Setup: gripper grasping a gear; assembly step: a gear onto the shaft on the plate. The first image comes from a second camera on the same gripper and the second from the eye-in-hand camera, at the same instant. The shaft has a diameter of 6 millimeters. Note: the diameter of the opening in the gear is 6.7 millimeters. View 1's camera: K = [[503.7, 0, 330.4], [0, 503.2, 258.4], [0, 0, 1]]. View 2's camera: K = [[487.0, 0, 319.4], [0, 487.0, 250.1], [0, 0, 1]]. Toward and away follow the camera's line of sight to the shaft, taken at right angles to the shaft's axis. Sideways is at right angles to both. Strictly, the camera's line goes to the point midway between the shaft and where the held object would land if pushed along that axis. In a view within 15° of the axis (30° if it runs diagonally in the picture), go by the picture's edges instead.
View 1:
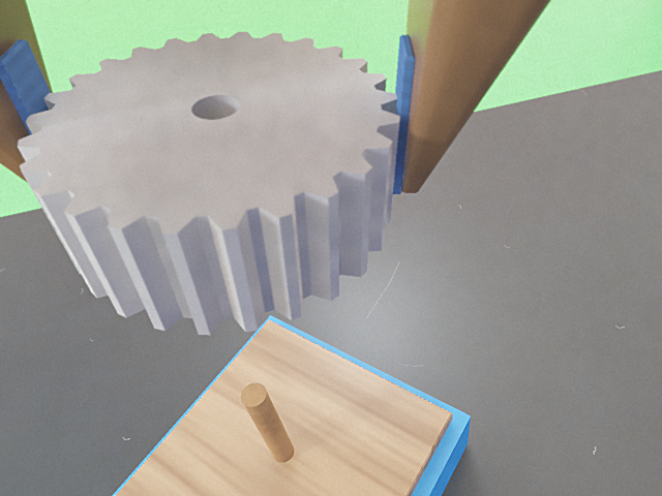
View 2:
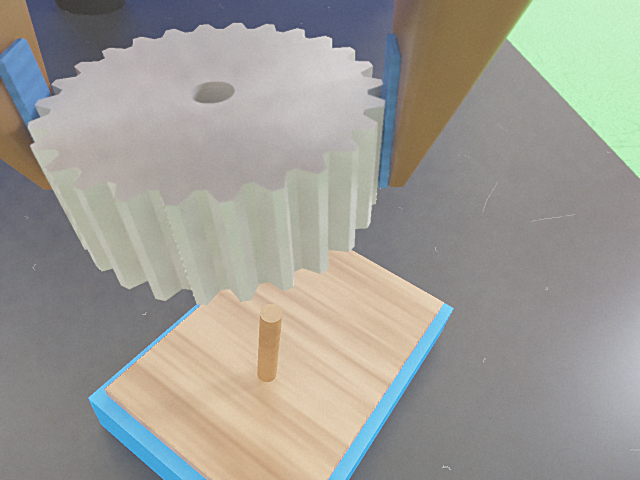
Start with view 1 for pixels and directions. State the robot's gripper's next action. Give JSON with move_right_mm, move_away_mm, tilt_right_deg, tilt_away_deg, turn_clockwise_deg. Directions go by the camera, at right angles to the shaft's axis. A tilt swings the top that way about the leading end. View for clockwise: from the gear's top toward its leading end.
{"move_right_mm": -11.3, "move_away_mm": -3.7, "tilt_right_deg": -7, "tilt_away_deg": 3, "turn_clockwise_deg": 0}
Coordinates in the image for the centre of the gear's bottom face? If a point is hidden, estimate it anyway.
(235, 207)
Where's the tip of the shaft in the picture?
(253, 394)
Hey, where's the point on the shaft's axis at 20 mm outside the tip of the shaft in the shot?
(227, 345)
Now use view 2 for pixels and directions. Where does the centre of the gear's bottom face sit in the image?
(230, 188)
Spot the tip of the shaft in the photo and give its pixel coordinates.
(271, 313)
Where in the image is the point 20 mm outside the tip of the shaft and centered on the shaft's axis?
(275, 262)
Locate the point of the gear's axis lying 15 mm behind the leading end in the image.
(216, 112)
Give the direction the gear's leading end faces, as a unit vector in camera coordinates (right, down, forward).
[0.02, 0.69, 0.72]
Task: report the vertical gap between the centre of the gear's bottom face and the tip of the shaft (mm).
47.7 mm
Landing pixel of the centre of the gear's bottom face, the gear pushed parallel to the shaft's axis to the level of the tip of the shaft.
(234, 337)
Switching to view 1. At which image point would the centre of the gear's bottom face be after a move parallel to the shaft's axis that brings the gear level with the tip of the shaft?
(293, 360)
